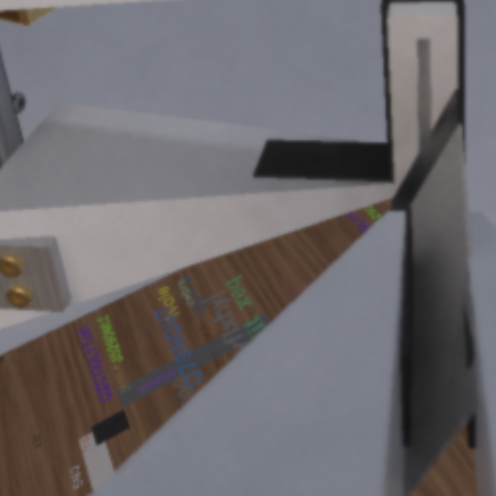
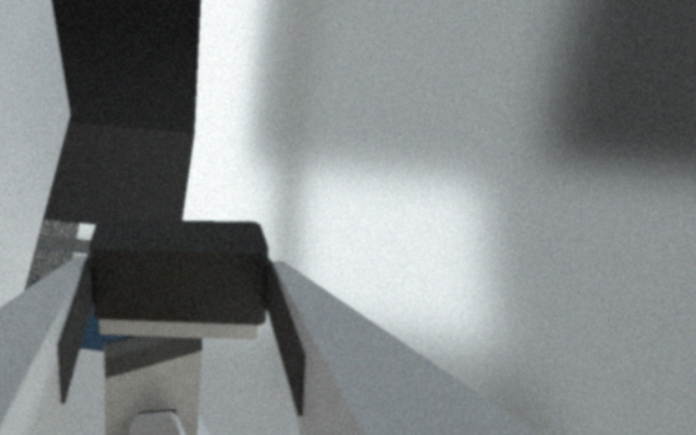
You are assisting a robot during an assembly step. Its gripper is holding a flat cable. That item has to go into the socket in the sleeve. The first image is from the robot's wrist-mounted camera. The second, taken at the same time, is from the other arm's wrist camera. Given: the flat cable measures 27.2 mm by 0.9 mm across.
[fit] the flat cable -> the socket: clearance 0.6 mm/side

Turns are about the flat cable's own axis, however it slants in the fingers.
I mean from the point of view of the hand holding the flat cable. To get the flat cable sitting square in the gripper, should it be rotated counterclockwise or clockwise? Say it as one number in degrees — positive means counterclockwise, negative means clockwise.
26

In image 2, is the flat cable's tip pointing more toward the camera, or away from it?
toward

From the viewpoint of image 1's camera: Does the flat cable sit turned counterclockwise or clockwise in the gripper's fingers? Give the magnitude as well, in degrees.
clockwise, 26 degrees

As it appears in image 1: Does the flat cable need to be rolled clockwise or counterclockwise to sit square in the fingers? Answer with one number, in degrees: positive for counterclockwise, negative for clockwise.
26

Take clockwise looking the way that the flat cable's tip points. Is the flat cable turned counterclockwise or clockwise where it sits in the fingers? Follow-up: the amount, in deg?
clockwise, 26 degrees
